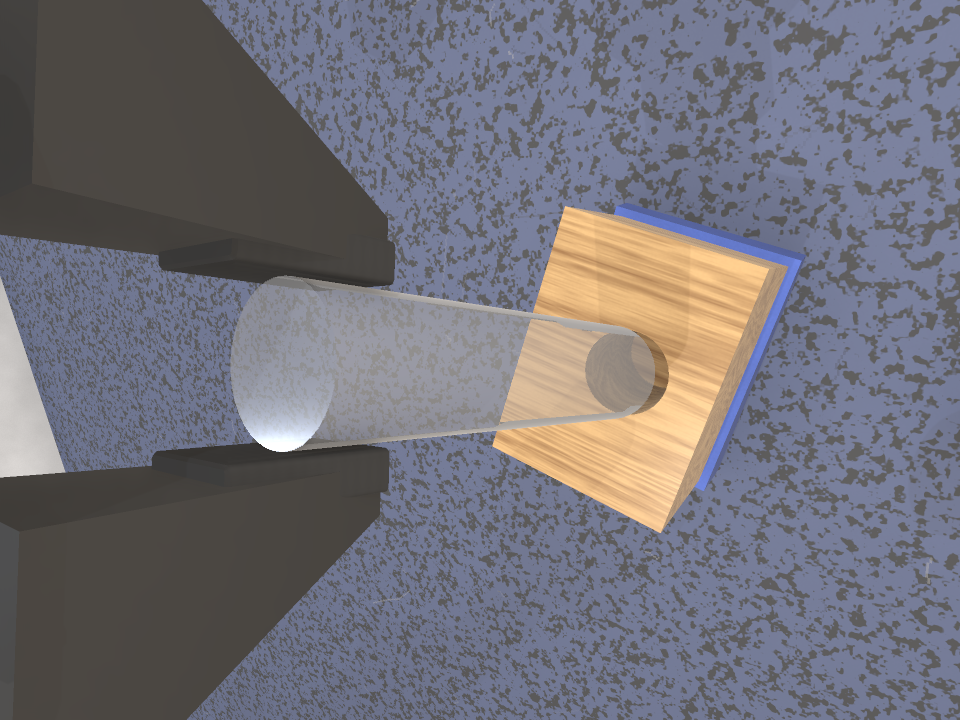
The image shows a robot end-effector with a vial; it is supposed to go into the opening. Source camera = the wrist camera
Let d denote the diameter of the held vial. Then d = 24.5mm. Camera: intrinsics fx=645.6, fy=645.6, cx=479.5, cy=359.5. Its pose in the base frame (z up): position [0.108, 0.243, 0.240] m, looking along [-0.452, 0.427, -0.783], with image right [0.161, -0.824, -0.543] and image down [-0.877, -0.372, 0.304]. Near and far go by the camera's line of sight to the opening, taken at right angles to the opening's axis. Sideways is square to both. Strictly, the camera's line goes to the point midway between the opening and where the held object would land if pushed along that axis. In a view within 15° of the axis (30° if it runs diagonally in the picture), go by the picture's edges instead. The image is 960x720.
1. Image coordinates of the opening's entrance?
(625, 372)

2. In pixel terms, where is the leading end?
(612, 372)

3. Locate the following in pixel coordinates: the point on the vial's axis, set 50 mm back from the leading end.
(500, 369)

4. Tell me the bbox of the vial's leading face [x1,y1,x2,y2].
[575, 330, 652, 413]

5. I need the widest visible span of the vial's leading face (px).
83 px

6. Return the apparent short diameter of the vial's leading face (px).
76 px

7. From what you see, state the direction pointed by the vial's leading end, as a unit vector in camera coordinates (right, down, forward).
[0.61, 0.03, 0.79]

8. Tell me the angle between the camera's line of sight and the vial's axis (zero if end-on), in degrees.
26.4°

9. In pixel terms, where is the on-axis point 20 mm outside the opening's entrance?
(602, 384)

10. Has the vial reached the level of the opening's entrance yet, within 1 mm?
No

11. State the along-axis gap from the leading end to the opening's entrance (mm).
19.3 mm

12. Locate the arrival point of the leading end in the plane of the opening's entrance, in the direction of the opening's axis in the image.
(634, 362)

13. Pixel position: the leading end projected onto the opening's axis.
(603, 383)

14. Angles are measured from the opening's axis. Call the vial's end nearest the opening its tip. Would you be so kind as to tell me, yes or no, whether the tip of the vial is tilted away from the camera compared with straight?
No

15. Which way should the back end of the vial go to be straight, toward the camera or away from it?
Toward the camera, by 3.0°.

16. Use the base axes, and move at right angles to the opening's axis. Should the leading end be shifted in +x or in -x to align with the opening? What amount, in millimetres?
-x, 3.8 mm

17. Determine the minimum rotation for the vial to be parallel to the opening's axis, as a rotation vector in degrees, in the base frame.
[10, -6, -2]

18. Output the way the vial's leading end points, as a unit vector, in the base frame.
[-0.28, -0.18, -0.94]

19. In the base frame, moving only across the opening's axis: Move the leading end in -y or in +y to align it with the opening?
+y

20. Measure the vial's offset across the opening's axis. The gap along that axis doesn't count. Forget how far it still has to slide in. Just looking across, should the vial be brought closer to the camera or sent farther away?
farther away

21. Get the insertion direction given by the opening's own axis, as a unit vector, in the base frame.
[-0.19, 0.00, -0.98]
